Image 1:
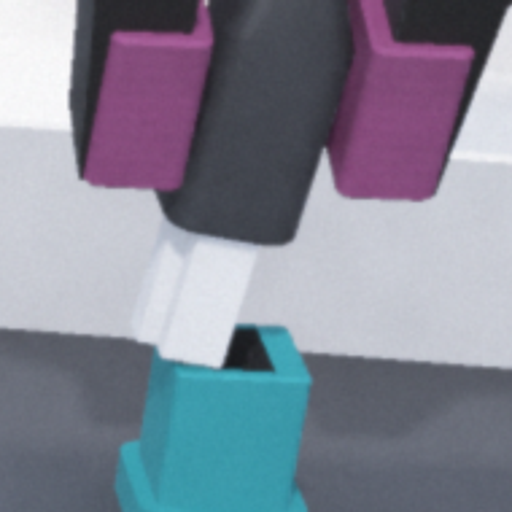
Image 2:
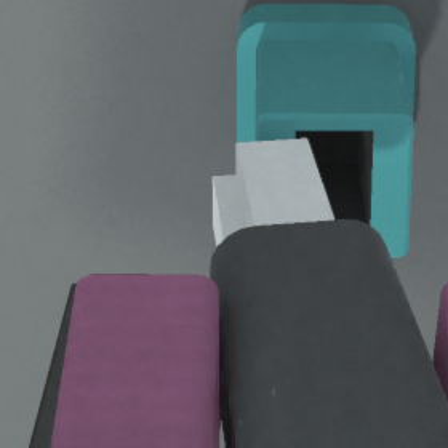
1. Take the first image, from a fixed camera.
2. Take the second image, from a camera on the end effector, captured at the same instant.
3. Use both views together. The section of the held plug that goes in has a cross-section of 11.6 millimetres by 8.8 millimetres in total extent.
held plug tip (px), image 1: [181, 342]
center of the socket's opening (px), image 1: [233, 348]
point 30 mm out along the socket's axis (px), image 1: [276, 88]
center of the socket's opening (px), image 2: [333, 188]
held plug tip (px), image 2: [270, 194]
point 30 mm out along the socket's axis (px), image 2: [355, 421]
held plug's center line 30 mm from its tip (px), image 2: [332, 429]
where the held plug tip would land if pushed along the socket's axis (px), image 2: [270, 191]
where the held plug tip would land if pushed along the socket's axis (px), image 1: [181, 347]
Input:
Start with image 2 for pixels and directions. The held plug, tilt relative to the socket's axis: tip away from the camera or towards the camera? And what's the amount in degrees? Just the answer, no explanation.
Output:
towards, 1 degree
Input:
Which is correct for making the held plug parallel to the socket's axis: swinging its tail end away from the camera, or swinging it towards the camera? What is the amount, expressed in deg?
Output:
towards, 1 degree
